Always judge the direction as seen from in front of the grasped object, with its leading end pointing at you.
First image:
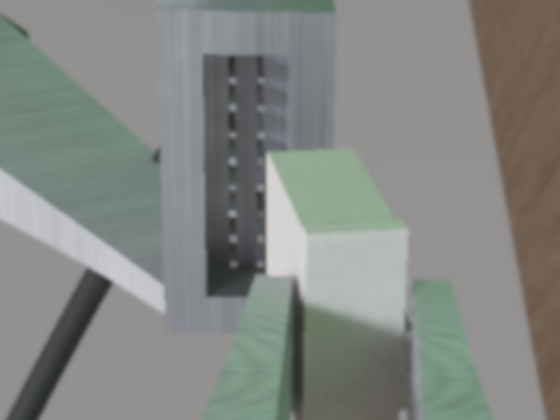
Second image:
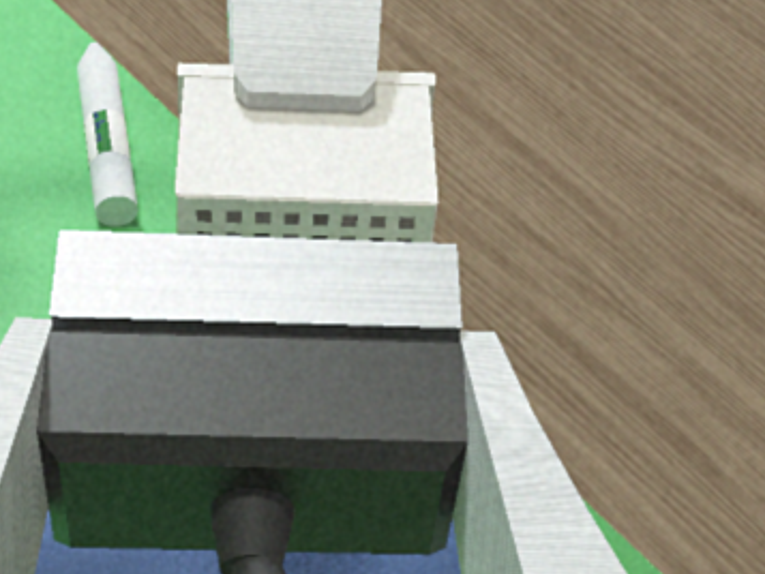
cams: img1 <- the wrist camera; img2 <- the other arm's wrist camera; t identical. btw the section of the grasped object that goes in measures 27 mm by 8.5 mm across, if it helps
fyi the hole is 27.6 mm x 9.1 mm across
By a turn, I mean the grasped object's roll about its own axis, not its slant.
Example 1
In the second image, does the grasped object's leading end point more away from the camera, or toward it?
Toward
